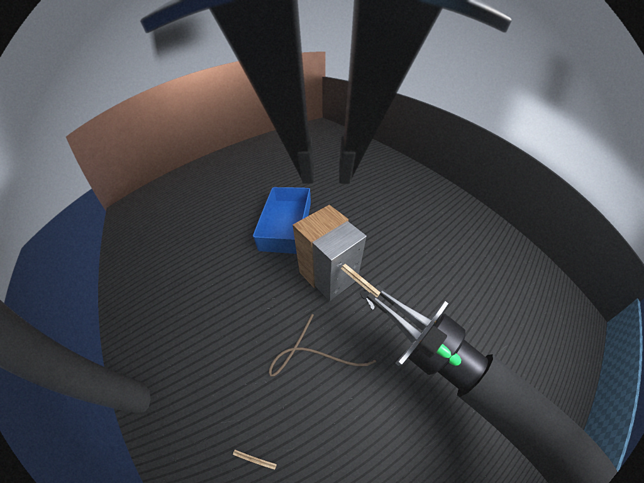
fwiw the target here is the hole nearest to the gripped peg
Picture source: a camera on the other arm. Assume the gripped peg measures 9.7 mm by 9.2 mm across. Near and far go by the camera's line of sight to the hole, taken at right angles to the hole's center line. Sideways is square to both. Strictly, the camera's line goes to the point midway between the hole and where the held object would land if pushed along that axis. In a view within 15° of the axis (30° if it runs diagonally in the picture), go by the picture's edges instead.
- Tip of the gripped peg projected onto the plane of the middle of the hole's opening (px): (339, 263)
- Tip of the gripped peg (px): (343, 266)
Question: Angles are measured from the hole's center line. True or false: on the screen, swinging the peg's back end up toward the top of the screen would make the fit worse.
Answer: True
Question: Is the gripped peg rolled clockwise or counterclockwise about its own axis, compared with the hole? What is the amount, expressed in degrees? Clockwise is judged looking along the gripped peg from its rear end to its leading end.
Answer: Hard to tell from this view: probably between 7 deg clockwise and 63 deg counterclockwise. I'd look again from closer, or from another side.
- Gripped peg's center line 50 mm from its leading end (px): (368, 287)
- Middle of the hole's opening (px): (339, 264)
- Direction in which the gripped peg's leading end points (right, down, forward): [-0.69, -0.56, 0.47]
